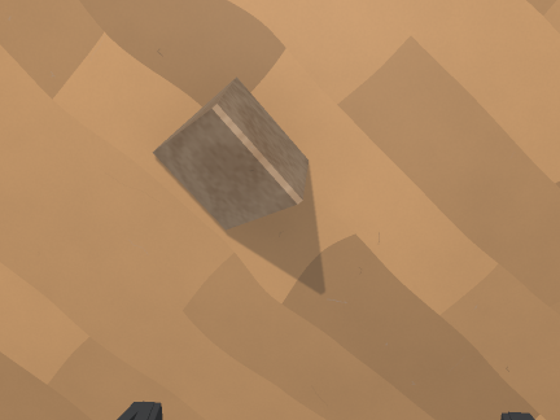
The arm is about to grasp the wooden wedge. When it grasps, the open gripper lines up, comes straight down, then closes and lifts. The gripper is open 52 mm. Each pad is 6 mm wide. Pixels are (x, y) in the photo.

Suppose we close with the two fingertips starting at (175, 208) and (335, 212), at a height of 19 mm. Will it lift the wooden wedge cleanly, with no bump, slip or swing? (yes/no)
no
